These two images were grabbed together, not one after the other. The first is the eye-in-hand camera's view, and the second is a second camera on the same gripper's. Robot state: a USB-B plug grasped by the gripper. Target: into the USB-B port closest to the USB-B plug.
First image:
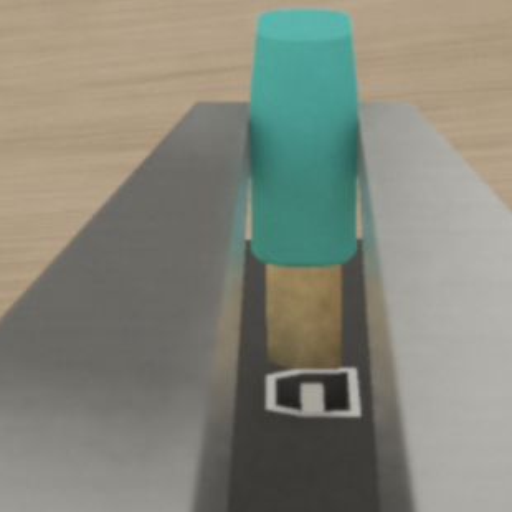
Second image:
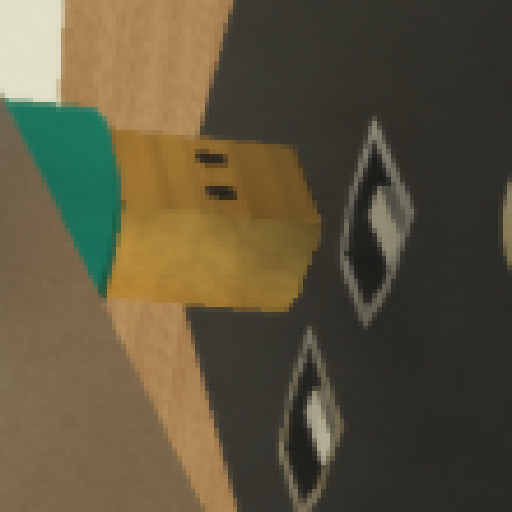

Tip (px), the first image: [303, 352]
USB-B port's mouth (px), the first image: [312, 391]
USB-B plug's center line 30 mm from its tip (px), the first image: [303, 70]
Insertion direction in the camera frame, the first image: [0.00, 0.96, 0.28]
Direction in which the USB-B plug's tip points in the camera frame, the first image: [0.00, 0.96, 0.28]
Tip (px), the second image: [295, 235]
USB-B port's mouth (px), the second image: [373, 229]
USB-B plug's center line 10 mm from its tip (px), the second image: [131, 220]
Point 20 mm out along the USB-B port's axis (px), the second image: [41, 199]
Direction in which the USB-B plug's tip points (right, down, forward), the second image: [0.99, 0.09, 0.15]
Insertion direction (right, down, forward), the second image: [0.99, 0.09, 0.15]
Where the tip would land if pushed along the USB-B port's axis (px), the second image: [369, 242]
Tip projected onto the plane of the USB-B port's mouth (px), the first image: [303, 392]
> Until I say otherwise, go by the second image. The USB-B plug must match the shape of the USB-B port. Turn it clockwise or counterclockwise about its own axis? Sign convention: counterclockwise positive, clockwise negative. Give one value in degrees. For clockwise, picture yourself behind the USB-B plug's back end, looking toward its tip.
1
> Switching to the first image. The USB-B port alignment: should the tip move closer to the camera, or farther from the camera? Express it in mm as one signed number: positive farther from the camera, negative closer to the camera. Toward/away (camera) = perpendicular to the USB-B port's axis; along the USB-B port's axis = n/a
0.1
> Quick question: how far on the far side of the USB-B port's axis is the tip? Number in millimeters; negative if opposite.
-0.1
